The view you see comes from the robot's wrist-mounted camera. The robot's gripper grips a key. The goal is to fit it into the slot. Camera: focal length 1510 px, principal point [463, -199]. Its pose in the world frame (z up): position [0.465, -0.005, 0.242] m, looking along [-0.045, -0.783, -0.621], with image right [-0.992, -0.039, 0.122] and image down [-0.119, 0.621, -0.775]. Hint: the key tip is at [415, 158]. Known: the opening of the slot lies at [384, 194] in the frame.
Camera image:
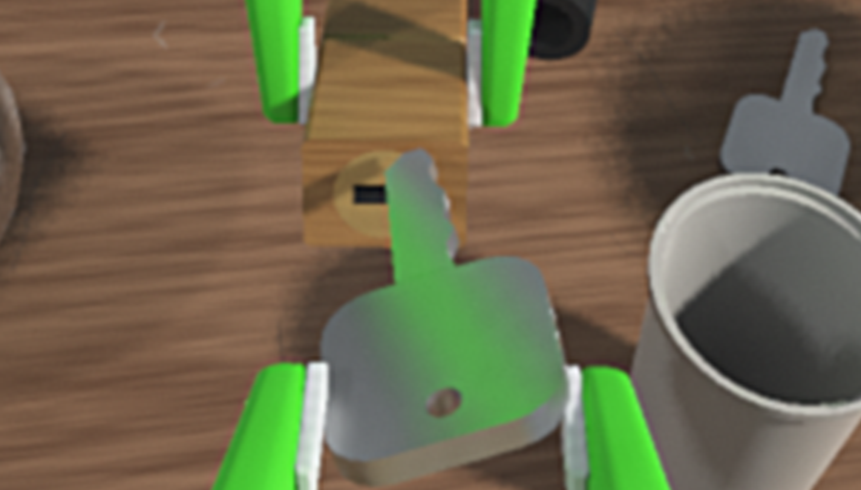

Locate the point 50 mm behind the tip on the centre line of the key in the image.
[451, 434]
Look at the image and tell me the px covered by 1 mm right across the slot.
7.3
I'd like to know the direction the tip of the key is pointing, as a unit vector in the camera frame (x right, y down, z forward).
[-0.10, -0.34, 0.94]
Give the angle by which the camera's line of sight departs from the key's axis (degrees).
33.3 deg
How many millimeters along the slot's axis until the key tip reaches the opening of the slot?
3 mm
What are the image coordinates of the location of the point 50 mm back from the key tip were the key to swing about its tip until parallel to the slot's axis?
[401, 437]
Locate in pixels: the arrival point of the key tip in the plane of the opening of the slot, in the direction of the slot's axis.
[415, 144]
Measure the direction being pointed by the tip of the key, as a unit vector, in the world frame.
[0.10, -0.94, -0.33]
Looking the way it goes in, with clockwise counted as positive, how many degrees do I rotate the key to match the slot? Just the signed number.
+16.0
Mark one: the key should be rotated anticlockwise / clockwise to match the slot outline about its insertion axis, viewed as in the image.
clockwise
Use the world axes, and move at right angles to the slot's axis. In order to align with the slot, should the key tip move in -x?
No
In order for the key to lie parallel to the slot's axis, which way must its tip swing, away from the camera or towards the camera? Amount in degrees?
Towards, 0.6 deg
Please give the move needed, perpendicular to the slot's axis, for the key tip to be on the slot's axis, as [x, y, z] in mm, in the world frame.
[3.3, 2.7, -8.1]
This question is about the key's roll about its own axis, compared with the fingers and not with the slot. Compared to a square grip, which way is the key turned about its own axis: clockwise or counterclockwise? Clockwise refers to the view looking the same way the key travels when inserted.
Counterclockwise
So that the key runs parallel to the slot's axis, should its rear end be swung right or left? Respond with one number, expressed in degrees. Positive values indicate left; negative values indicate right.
5.8
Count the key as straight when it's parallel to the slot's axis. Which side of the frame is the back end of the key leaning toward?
Right
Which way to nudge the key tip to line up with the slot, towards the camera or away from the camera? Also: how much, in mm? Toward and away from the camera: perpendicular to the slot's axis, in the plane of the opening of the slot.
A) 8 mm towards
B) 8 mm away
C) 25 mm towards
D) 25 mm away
B
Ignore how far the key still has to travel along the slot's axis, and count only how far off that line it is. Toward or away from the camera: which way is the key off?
Toward the camera
